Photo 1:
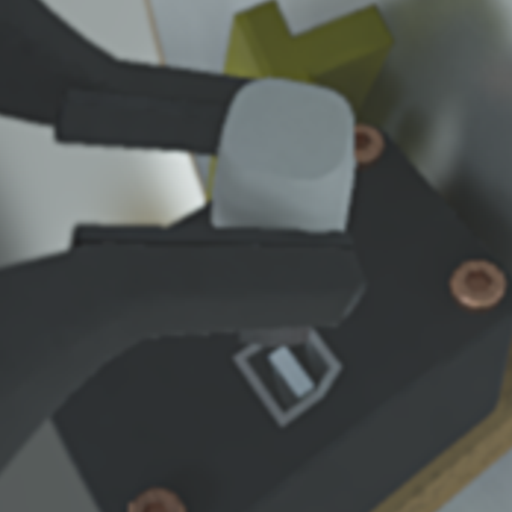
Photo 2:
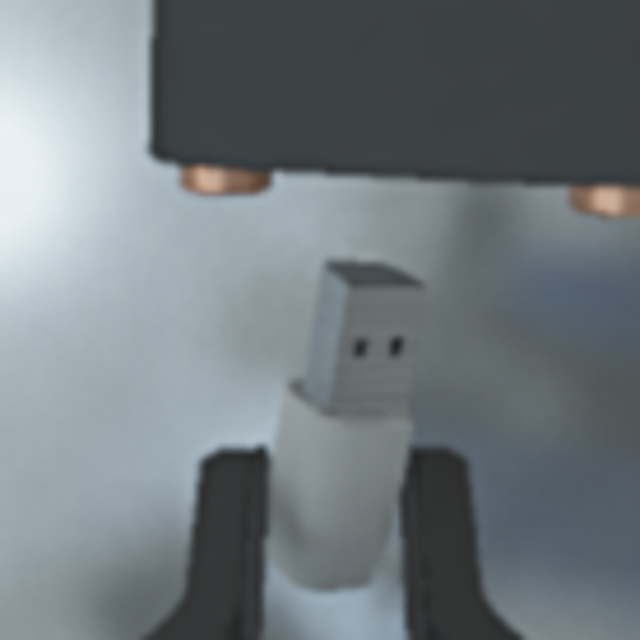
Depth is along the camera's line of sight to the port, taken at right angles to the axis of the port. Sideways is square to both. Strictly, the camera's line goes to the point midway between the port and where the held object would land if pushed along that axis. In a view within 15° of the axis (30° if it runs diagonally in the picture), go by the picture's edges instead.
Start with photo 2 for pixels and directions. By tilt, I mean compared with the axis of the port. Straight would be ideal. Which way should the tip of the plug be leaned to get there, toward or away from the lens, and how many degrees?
Away from the lens, 5°
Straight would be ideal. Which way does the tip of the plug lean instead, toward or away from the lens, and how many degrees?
Toward the lens, 5°
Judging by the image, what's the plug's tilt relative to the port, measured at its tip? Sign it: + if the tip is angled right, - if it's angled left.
7°
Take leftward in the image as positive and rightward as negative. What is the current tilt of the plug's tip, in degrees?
-7°
